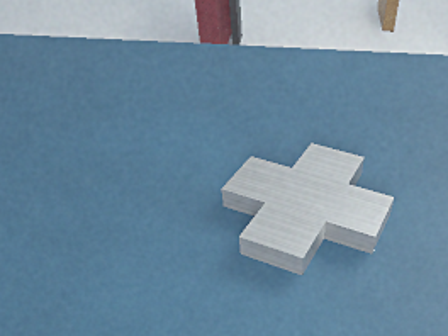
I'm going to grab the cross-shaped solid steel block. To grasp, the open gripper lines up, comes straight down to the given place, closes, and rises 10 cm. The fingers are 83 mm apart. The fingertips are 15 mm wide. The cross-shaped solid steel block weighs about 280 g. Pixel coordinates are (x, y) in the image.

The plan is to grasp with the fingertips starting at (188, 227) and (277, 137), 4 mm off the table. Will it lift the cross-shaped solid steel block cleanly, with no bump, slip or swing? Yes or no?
Yes
